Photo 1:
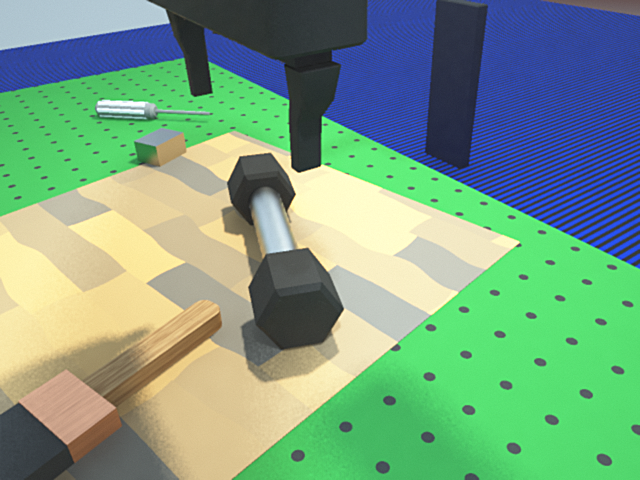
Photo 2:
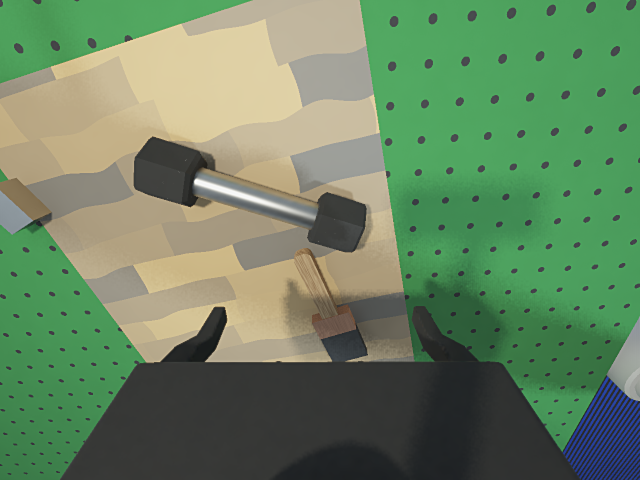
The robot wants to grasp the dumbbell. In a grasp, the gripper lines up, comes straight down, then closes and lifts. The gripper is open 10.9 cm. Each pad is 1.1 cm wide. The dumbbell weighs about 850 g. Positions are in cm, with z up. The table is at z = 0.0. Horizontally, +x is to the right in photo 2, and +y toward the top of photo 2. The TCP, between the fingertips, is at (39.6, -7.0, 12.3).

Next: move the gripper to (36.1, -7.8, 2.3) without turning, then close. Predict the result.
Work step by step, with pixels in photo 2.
Open fingertips: (219, 245) and (340, 245)
Their height above the table: 2.3 cm
Way in: a finger hits the dumbbell at (350, 251).
Answer: A finger hits the dumbbell on the way in.

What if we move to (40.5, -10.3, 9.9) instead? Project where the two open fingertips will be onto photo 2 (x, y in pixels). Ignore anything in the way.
(255, 326) and (408, 325)

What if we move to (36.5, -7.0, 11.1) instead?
(181, 300) and (356, 300)
